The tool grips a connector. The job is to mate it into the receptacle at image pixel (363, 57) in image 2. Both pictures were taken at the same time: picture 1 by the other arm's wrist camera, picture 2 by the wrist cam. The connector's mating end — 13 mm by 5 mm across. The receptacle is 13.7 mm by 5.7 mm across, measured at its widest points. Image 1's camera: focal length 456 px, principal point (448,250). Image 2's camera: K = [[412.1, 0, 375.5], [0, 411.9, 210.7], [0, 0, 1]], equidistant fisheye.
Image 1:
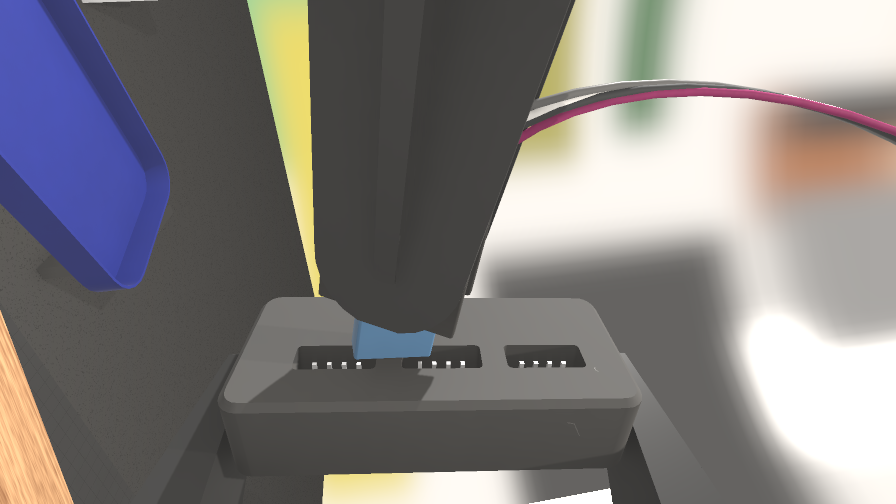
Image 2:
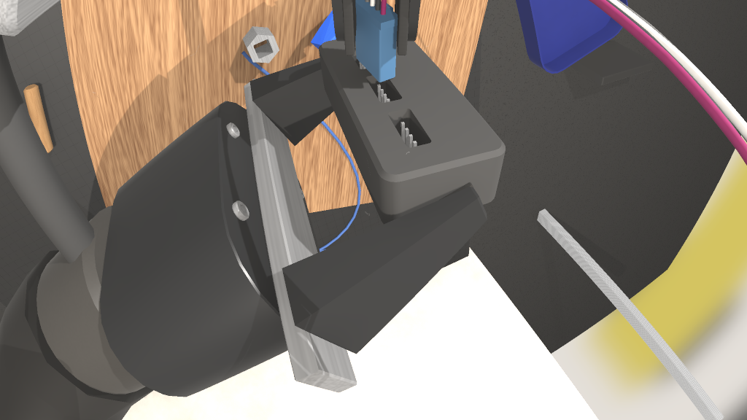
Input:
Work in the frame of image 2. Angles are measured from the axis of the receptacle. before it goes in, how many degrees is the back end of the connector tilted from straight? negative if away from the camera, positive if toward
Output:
+8°
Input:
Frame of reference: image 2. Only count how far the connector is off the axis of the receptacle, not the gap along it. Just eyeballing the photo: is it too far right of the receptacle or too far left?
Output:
It's too far right.
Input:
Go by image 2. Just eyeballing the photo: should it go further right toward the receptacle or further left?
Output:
It should go further left.
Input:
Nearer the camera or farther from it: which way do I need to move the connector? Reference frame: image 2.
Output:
Farther from it.
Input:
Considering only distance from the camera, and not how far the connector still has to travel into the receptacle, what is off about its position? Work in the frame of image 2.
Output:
It is too close to the camera
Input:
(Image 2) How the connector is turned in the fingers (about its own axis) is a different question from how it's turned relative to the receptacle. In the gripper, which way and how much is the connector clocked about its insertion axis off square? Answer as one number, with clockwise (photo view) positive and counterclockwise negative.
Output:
-30°
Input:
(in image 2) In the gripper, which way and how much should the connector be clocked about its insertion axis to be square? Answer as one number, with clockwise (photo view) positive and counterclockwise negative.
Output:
30°
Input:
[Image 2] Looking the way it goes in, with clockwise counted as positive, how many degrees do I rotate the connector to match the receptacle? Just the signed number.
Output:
+12
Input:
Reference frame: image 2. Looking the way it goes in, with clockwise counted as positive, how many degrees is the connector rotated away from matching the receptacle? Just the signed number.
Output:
-12
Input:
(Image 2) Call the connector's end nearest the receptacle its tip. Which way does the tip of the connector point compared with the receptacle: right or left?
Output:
Left
